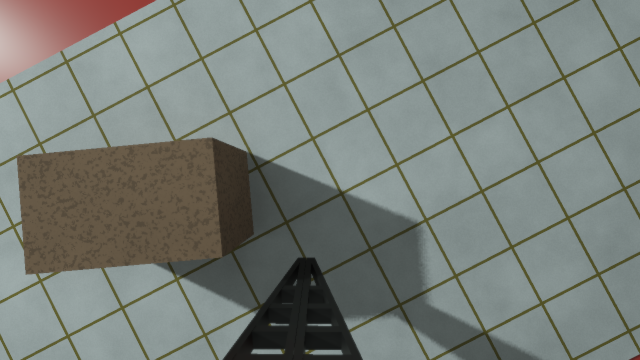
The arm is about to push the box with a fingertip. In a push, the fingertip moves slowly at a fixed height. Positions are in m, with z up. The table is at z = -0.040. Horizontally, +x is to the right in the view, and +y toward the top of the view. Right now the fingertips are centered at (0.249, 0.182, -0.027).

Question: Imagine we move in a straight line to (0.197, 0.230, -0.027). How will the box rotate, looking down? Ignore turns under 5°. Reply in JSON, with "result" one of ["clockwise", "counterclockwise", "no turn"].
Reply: {"result": "counterclockwise"}

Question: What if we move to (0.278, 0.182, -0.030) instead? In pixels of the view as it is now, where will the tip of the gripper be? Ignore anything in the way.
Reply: (357, 261)
